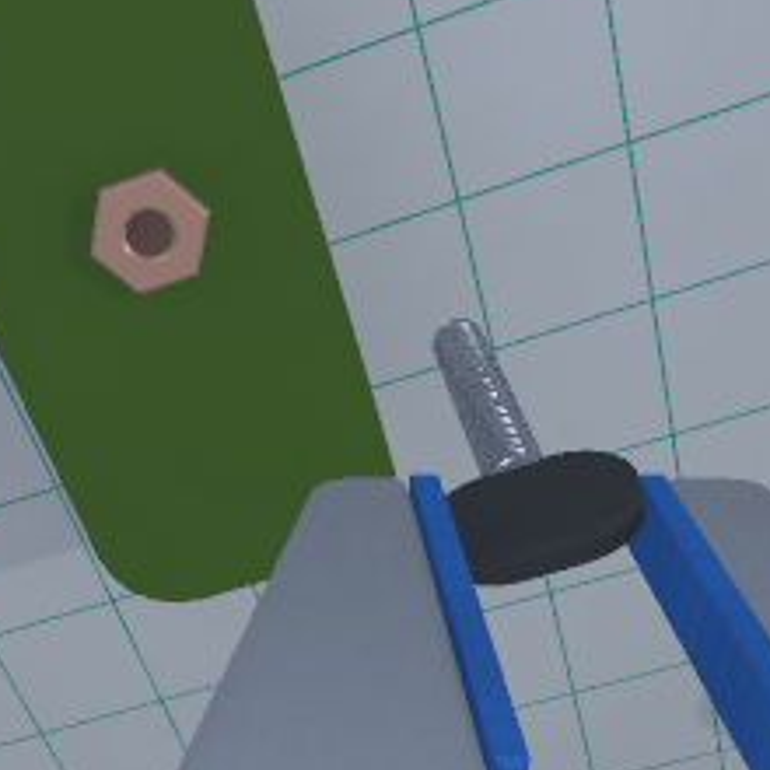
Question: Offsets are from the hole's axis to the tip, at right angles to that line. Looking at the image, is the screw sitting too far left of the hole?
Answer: No
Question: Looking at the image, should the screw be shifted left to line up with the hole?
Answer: Yes
